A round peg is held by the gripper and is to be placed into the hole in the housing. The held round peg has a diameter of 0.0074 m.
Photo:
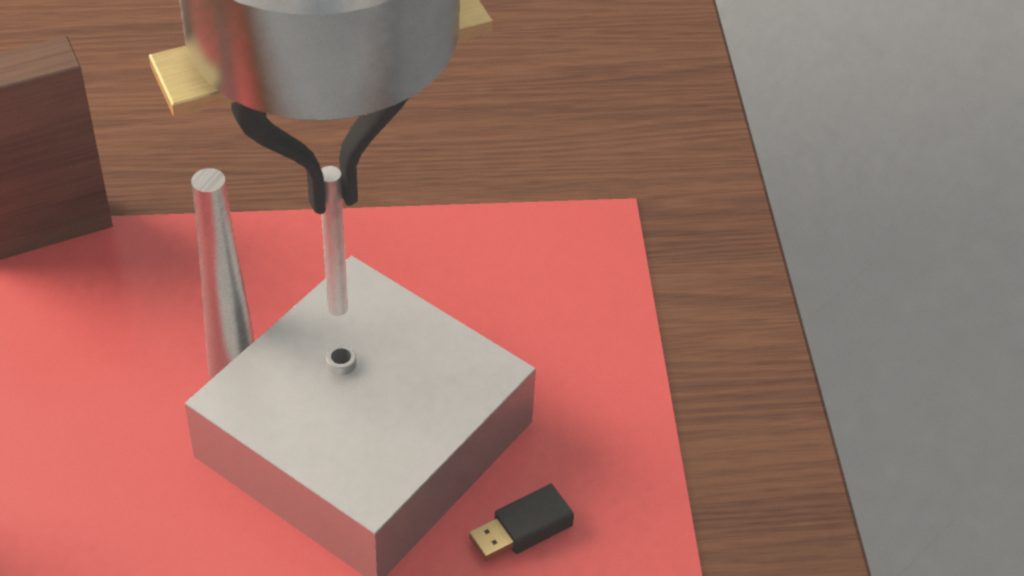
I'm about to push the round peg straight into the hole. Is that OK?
Yes. It's lined up and straight, so slide it straight in.
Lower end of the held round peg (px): (338,308)
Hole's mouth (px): (341,356)
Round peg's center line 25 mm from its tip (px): (335,262)
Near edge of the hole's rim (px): (341,364)
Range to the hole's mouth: 65.9 cm
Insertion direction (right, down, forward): [-0.04, 0.66, 0.75]
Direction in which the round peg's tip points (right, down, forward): [-0.04, 0.66, 0.75]
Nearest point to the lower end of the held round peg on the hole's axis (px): (338,308)
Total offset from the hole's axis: 0.0 mm
